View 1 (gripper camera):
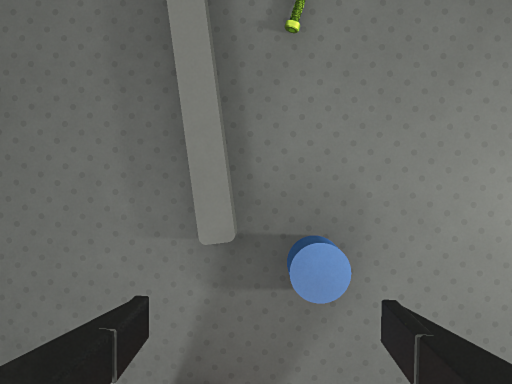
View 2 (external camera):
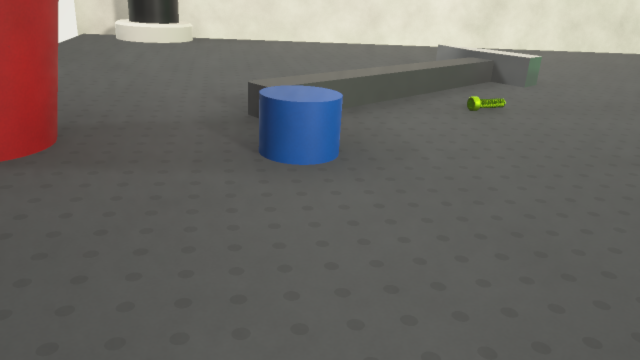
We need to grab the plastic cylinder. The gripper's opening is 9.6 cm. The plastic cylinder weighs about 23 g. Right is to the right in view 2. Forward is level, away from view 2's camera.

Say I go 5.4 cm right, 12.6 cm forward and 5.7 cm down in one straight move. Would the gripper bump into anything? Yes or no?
No
